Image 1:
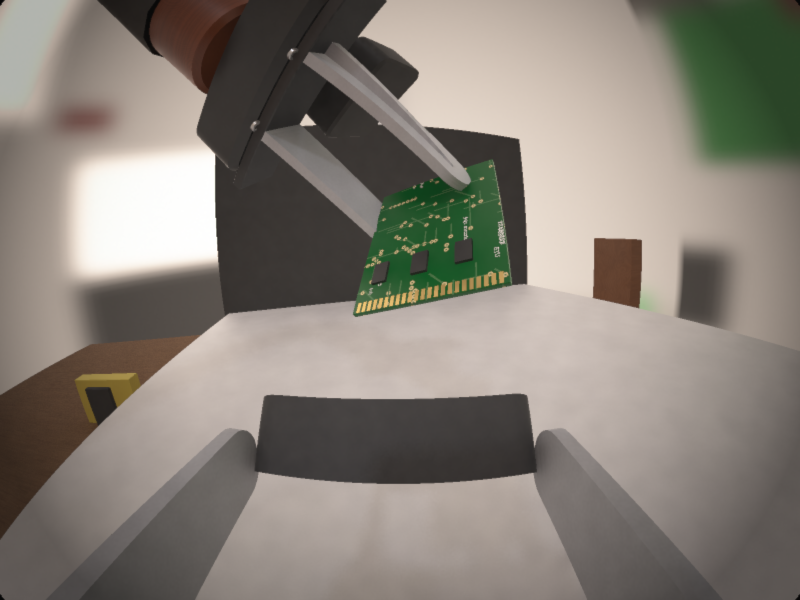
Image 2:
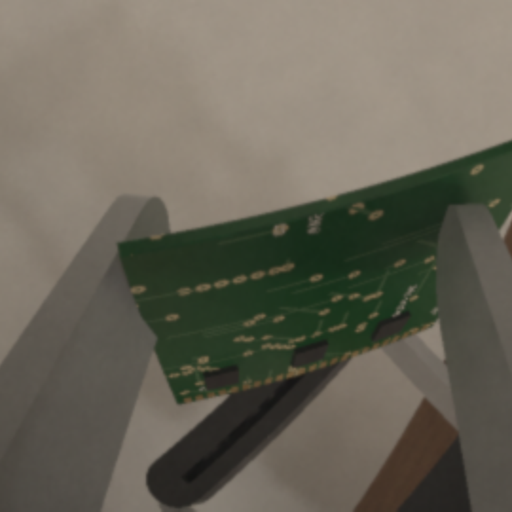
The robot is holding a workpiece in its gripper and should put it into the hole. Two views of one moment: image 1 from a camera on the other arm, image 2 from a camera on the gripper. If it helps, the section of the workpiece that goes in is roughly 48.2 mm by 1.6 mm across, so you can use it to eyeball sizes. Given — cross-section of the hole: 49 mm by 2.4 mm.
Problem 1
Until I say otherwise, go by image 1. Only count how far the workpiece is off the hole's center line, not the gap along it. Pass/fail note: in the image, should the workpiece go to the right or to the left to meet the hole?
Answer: To the left
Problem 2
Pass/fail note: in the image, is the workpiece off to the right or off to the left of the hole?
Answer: Off to the right
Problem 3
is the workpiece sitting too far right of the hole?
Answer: yes
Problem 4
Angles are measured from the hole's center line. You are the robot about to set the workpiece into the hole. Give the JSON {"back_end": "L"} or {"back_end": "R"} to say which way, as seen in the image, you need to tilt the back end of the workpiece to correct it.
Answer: {"back_end": "L"}
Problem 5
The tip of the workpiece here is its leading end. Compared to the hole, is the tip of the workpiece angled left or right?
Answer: Left.
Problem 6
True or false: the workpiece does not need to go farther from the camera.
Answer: False
